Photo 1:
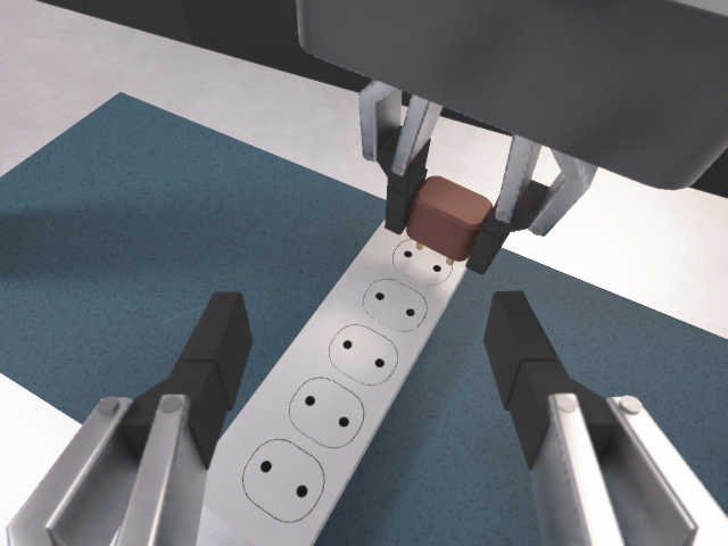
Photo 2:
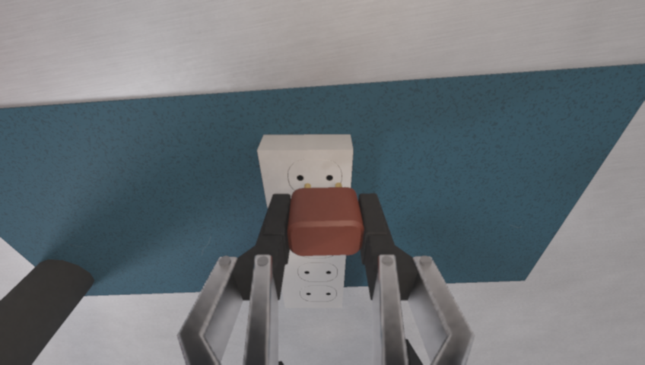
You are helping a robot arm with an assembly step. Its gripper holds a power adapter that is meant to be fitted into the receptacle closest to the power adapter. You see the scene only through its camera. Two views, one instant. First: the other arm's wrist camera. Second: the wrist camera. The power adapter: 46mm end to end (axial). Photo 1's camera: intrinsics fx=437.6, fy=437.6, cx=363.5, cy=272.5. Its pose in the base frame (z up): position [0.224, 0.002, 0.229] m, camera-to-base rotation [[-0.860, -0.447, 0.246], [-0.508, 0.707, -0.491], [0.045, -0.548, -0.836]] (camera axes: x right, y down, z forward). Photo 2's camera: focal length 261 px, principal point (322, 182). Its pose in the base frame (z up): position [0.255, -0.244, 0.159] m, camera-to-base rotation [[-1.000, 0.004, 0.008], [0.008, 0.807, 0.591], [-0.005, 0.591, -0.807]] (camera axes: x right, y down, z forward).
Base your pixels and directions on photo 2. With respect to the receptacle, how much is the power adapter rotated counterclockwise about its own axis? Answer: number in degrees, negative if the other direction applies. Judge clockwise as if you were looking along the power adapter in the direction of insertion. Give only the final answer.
0.0

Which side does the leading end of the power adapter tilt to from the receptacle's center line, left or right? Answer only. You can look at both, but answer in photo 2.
left

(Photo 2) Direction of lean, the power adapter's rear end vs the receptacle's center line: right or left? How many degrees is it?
right, 1.8°

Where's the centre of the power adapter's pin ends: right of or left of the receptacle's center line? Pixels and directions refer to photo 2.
right

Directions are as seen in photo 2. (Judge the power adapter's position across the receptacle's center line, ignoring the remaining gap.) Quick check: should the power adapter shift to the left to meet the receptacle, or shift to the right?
It should shift to the left.

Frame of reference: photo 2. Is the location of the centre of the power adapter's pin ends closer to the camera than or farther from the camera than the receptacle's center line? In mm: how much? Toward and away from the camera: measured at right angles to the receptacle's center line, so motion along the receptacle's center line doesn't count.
closer, 1.2 mm

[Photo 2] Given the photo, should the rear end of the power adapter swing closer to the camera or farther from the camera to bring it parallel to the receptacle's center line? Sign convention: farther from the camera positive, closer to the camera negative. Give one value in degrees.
1.1

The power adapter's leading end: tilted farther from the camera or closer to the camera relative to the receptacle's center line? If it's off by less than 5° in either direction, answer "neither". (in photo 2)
neither
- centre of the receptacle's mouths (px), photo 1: (422, 261)
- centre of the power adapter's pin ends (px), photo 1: (434, 255)
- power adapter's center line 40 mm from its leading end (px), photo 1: (451, 207)
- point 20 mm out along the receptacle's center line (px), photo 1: (428, 240)
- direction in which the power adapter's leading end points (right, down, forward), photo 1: [-0.08, 0.55, 0.83]
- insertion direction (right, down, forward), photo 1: [-0.05, 0.55, 0.84]
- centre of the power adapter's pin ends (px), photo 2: (323, 185)
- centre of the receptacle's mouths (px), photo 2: (314, 177)
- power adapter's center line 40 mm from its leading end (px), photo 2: (325, 232)
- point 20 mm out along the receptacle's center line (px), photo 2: (313, 197)
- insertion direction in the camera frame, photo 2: [0.00, -0.59, 0.81]
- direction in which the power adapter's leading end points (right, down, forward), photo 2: [-0.03, -0.58, 0.82]
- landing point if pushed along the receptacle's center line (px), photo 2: (323, 176)
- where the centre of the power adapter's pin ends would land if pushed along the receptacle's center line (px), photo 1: (431, 264)
